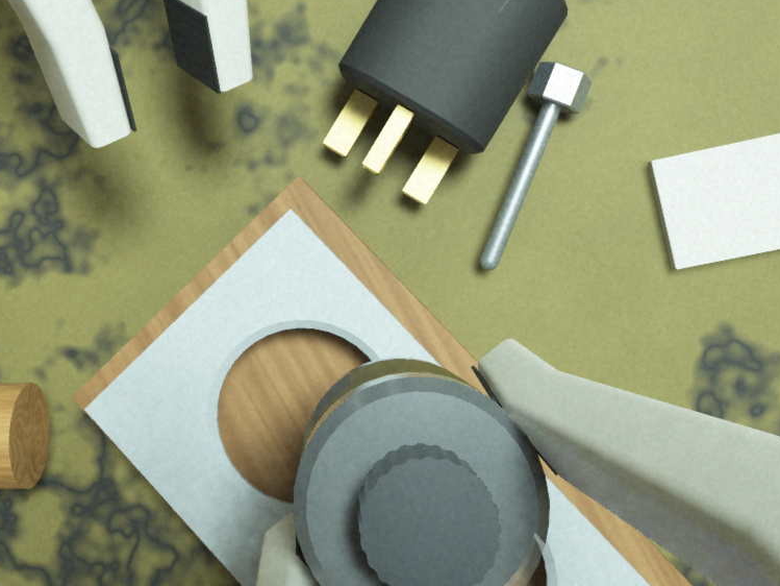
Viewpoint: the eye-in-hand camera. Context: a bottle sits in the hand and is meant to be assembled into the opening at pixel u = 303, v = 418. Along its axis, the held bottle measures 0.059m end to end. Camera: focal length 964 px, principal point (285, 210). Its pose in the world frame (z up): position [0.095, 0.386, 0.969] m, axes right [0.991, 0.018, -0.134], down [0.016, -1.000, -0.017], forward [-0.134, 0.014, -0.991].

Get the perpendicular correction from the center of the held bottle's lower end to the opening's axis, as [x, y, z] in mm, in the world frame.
[-22.4, 0.1, 0.0]
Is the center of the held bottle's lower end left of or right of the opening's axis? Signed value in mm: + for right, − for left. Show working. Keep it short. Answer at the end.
Leading end at (399, 454), opening at (303, 418)
Gap along the axis ≈ 30.0 mm
Pushed straight in, it lands at (401, 423)
Its miss has a component of 98.7 px right
Scale that way ≈ 4.4 px/mm
Offset = 98.7 / 4.4 = 22.4 mm
Answer: +22.4
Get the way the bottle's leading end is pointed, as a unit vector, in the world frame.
[-0.08, -0.07, -0.99]
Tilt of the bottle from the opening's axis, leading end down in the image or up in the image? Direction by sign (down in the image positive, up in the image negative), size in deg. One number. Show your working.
Leading end at (399, 454)
50 mm back along its center line: (423, 512)
If it were straight, that would be at (394, 535)
The difference has a component of 23.4 px up in the image
At about 7.02 px/mm, that's 23.4 / 7.02 = 3.3 mm
Its back end leans asin(3.3 / 50) = 4° that way, so its leading end points down in the image
Answer: +4
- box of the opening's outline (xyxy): [216, 329, 392, 507]
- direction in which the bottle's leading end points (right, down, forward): [0.05, 0.08, 1.00]
